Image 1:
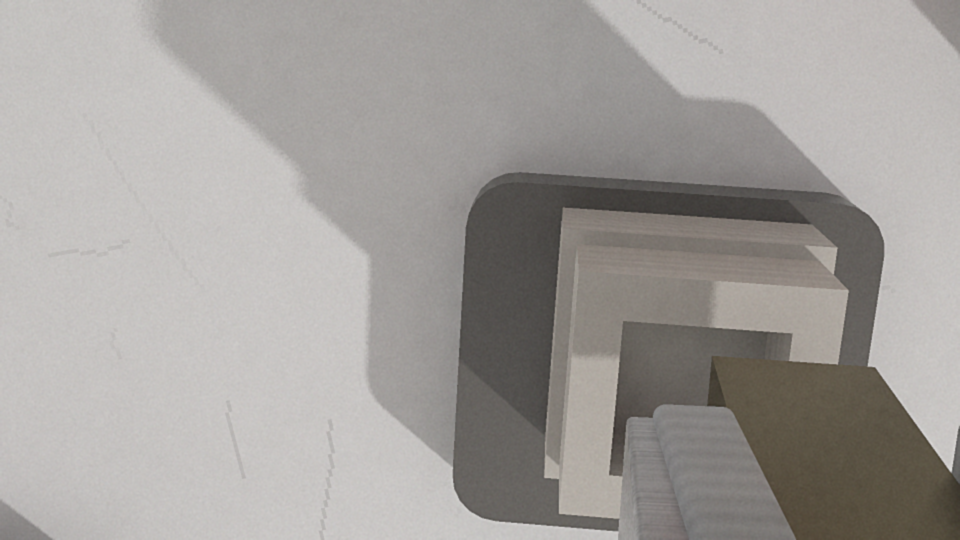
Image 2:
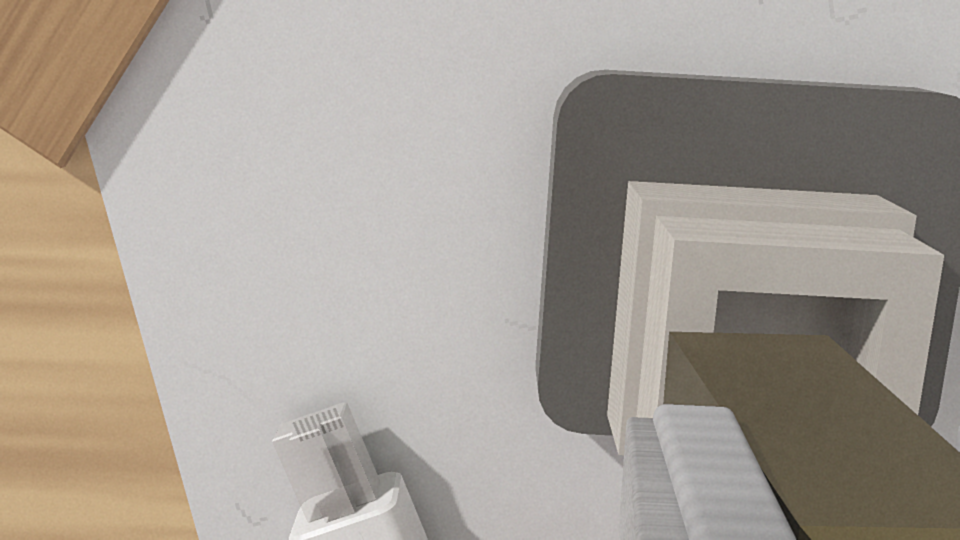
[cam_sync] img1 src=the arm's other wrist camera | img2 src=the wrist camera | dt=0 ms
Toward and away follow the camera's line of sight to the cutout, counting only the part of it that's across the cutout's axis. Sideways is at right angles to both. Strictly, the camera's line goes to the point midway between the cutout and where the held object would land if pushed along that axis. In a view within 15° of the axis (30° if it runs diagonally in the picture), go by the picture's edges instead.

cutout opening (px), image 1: (698, 406)
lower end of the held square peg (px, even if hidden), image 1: (783, 433)
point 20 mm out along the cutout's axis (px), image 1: (721, 473)
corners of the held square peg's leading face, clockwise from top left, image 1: (717, 360), (866, 370), (848, 504), (704, 493)
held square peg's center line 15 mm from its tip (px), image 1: (806, 489)
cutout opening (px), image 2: (792, 375)
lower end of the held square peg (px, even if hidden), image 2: (739, 406)
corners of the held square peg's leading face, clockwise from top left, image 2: (673, 335), (818, 339), (802, 474), (662, 471)
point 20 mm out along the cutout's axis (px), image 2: (843, 439)
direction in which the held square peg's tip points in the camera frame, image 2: [-0.03, -0.24, 0.97]
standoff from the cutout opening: 9.3 mm
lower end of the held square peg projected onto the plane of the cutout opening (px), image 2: (722, 378)
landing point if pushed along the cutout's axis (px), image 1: (768, 404)
